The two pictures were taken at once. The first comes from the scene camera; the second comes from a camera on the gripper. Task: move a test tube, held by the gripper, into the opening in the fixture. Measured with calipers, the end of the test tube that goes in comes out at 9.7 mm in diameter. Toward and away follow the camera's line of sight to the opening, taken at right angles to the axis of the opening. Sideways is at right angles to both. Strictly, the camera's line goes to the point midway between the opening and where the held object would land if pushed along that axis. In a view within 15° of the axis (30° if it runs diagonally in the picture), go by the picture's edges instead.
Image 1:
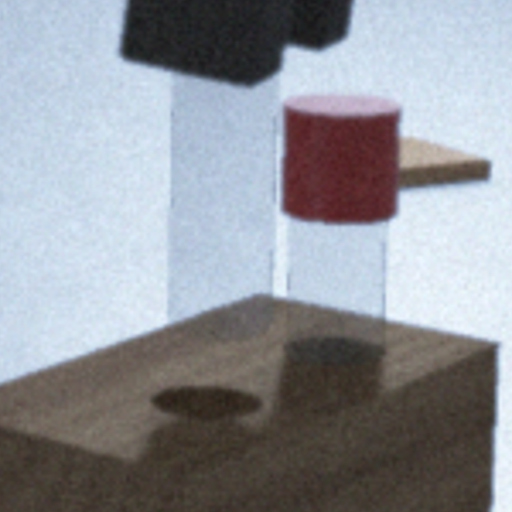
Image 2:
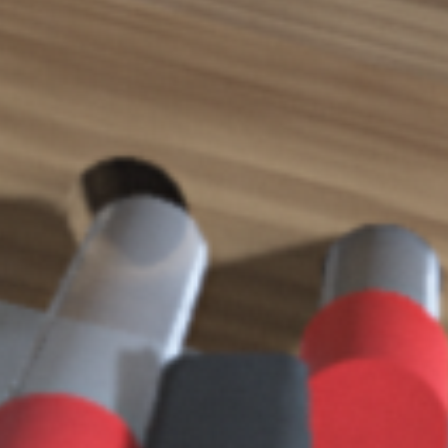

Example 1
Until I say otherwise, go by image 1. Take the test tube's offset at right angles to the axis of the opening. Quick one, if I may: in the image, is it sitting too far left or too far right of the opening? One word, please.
right

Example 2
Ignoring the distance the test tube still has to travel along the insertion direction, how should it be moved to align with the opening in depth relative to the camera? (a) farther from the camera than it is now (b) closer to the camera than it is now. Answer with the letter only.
b
